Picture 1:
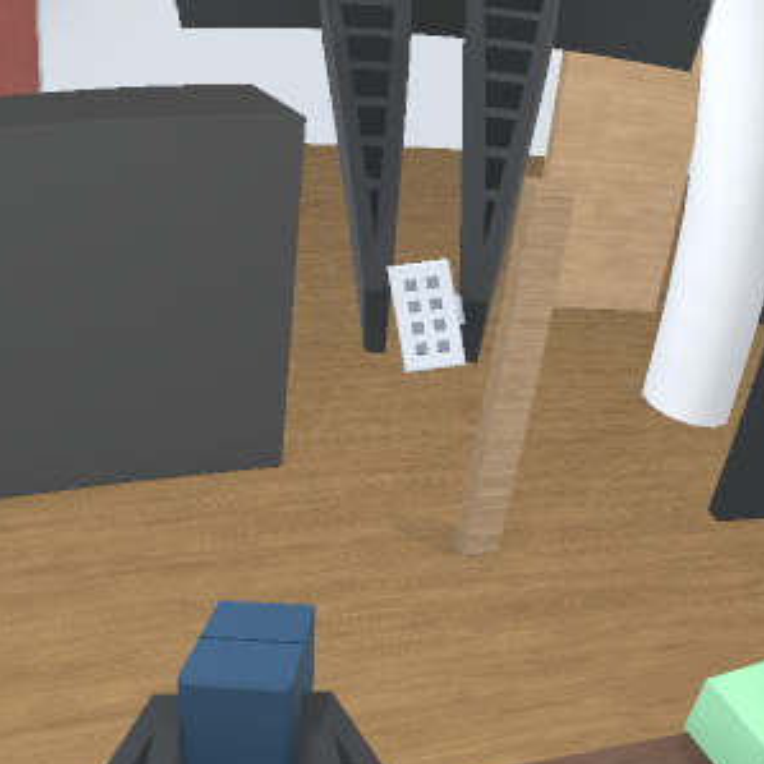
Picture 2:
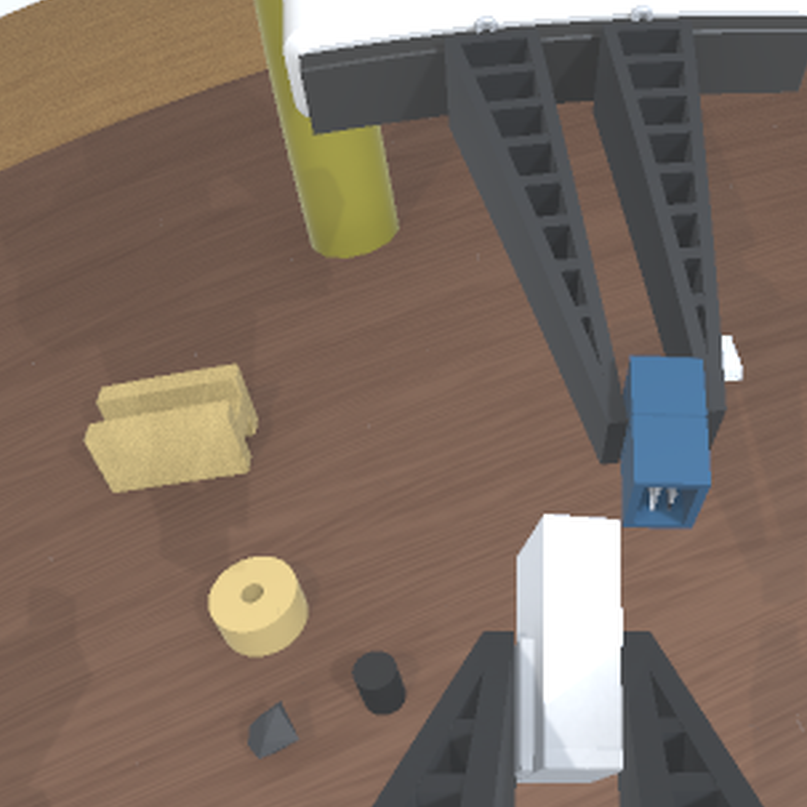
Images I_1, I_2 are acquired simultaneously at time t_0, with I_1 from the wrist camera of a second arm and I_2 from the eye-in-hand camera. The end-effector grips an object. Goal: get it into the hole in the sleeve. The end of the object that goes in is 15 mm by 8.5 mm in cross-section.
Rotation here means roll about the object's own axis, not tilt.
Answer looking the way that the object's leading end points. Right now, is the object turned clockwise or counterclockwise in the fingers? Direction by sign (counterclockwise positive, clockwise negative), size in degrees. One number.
-14
